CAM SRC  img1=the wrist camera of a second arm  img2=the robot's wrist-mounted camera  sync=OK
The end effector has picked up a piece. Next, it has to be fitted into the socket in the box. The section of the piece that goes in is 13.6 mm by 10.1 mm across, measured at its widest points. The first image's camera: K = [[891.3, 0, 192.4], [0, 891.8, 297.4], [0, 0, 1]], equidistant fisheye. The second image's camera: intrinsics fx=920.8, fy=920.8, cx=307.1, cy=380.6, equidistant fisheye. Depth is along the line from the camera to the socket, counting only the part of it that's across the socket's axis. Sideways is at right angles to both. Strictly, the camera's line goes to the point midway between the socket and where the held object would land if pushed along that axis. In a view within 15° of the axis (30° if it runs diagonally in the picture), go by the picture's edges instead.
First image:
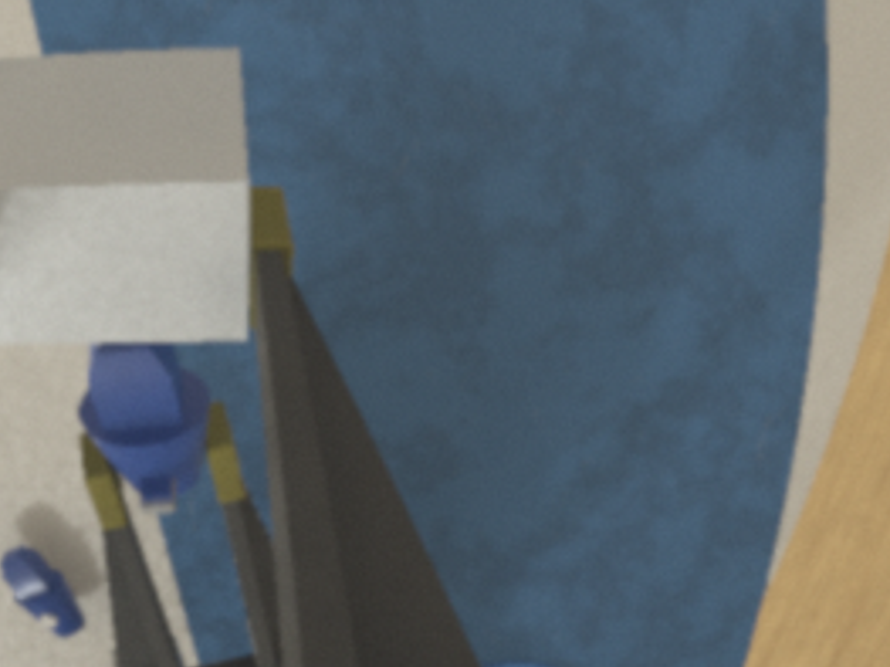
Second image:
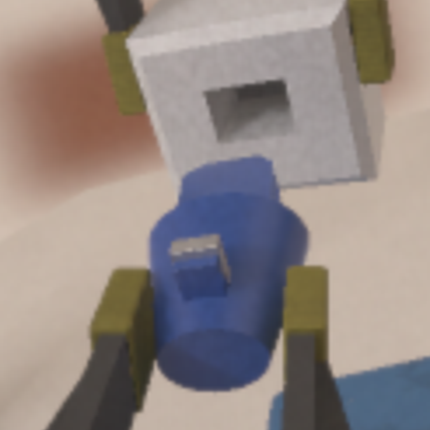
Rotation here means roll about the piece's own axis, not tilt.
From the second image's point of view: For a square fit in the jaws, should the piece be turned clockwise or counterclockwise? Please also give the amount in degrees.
Clockwise, 9.4°

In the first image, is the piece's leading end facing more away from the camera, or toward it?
Toward
